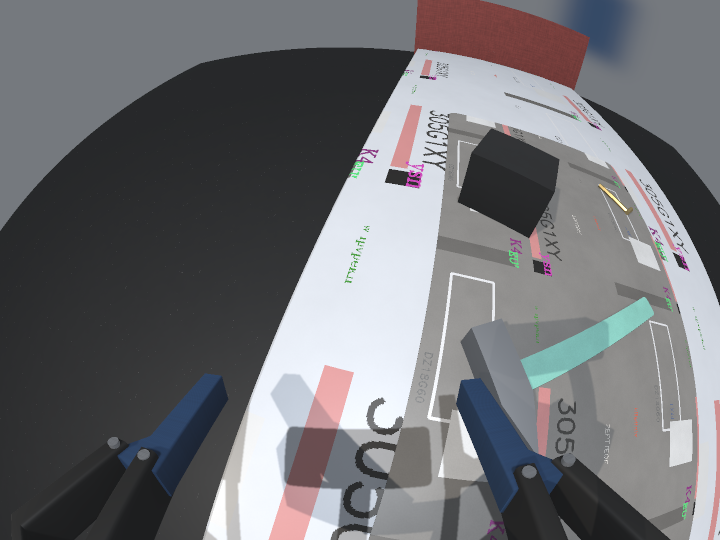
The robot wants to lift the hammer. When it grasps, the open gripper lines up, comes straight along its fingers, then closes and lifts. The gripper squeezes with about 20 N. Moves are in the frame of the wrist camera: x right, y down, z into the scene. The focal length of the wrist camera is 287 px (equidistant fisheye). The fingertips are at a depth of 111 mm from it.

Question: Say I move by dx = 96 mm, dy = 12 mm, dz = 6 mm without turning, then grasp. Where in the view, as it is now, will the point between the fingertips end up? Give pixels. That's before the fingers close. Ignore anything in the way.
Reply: (530, 399)

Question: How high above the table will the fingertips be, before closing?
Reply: 22 mm

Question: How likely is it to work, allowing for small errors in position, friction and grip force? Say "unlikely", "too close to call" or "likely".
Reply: too close to call

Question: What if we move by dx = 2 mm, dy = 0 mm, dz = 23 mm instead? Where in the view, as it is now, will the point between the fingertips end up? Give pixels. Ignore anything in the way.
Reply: (346, 377)

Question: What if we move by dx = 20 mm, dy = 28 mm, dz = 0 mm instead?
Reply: (384, 450)

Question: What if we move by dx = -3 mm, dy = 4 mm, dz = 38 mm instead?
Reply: (337, 374)
